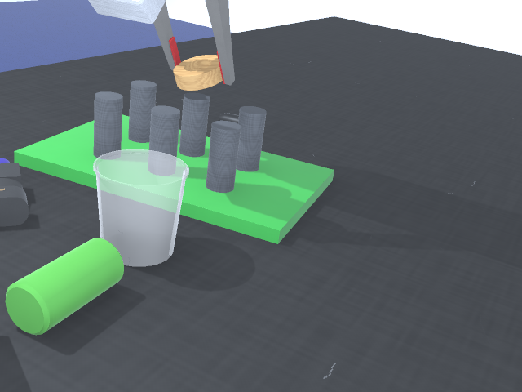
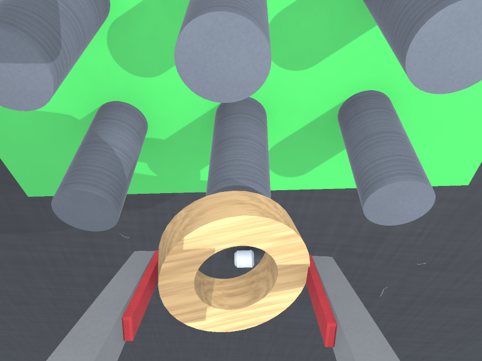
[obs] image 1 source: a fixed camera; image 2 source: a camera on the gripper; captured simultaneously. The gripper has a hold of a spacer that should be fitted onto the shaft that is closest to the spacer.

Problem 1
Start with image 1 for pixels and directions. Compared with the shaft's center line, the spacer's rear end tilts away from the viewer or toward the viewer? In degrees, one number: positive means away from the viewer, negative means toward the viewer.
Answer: -9

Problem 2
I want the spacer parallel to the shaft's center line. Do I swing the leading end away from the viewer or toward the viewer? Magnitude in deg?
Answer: toward, 9°

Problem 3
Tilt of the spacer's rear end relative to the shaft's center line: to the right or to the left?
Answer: left

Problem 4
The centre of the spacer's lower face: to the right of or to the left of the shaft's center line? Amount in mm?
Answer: right, 3 mm

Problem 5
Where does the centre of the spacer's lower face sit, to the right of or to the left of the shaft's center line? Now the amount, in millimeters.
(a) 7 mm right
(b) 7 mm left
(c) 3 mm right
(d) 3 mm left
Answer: c
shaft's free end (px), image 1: [196, 96]
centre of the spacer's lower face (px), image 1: [201, 79]
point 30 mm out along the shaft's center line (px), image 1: [199, 63]
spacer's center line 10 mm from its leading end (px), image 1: [199, 68]
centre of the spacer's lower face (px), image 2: [229, 250]
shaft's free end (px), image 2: [237, 208]
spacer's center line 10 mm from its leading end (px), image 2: [234, 271]
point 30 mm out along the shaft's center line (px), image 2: [235, 286]
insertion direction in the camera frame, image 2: [0.02, -0.72, 0.69]
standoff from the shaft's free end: 16 mm
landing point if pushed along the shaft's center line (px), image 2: [231, 212]
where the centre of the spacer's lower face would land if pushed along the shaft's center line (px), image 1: [200, 96]

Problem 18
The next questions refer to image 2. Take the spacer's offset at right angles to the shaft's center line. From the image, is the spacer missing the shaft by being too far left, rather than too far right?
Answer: Yes

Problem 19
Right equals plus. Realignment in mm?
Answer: 2 mm

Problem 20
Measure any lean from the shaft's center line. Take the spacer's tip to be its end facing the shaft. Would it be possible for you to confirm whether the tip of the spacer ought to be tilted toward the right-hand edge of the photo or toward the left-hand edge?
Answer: It ought to be tilted toward the right-hand edge.

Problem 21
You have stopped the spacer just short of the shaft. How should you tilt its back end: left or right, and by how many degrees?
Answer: Left, 11°
